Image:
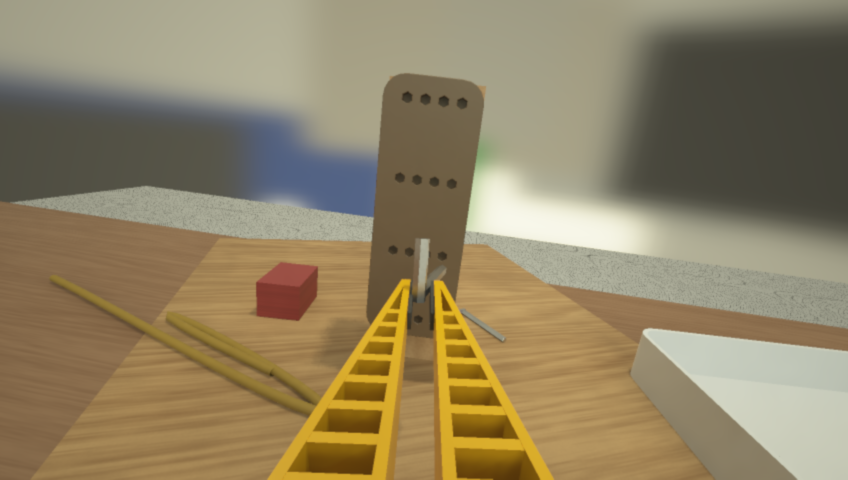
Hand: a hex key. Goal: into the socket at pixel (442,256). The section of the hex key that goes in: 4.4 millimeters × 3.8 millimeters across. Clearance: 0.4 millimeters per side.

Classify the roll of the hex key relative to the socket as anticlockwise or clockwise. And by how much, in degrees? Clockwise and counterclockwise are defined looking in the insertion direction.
Can't tell exactly from this view: somewhere between 0° and 29° anticlockwise. I'd look again from closer, or from another side.
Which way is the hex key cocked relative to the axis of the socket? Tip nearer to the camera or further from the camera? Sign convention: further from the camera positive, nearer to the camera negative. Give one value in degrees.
10
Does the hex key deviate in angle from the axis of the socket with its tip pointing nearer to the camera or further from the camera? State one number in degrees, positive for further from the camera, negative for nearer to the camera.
10
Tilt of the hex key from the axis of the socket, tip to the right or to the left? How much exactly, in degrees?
8° right
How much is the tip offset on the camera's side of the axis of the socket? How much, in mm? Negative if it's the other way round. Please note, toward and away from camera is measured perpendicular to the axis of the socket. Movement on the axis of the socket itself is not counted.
4.0
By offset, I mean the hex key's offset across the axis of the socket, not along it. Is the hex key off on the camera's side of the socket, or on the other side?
the camera's side
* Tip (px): [441, 269]
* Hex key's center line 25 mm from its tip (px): [432, 280]
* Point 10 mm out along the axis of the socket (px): [441, 262]
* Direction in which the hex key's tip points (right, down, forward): [0.19, -0.08, 0.98]
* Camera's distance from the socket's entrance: 19.2 cm
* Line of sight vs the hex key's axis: 12°
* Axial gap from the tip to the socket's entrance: 31.8 mm
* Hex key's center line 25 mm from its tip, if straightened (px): [440, 292]
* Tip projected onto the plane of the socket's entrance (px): [443, 249]
